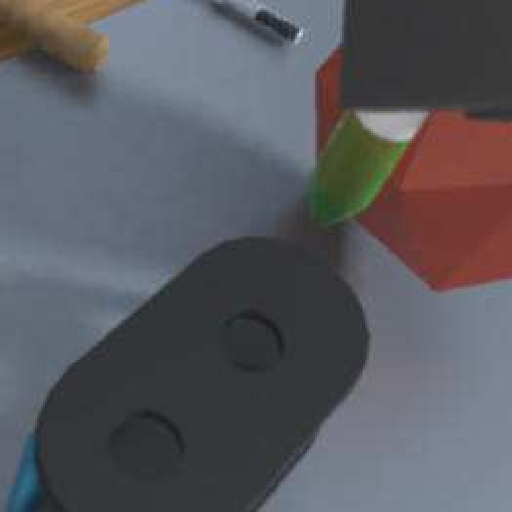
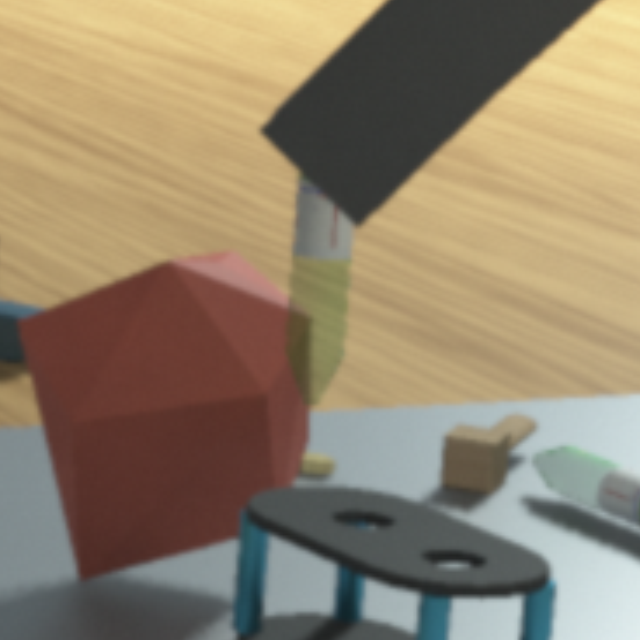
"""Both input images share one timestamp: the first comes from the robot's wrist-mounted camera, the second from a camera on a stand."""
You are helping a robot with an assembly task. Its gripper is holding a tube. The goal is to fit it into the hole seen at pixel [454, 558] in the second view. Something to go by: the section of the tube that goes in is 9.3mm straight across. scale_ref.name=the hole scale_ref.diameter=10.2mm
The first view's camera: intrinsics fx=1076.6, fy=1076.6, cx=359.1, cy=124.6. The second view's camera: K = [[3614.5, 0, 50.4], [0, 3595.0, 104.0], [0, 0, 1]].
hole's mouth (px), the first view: x=146, y=445
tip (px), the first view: x=318, y=221
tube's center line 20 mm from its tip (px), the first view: x=373, y=133
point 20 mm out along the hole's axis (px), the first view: x=182, y=372
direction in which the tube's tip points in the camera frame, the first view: [-0.39, 0.65, 0.65]
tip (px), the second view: x=311, y=404
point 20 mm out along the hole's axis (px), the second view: x=465, y=431
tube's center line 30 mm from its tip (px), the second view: x=324, y=219
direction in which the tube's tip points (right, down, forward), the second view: [-0.06, 0.99, 0.10]
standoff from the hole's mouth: 16 mm
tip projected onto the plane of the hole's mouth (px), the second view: x=303, y=501
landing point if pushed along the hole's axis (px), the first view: x=285, y=281
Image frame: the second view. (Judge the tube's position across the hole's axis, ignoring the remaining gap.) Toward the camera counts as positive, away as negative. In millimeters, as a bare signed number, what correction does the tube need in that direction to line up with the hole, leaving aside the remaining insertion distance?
26
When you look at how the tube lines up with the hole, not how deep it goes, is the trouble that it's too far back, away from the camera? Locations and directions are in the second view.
Yes
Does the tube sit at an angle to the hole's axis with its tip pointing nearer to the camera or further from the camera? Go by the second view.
nearer
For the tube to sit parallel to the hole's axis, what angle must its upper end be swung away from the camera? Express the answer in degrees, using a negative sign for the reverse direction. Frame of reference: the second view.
-3
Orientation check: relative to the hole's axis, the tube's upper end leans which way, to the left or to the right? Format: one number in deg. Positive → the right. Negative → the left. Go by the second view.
-1
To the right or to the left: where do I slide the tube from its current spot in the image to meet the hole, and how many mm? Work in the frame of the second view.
To the right, 24 mm
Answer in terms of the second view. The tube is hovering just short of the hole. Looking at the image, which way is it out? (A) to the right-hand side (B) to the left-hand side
B
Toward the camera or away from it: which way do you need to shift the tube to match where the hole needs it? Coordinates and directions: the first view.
Toward
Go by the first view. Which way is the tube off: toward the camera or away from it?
Away from the camera, 35 mm.
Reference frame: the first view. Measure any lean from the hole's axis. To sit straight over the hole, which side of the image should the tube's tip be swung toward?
Right
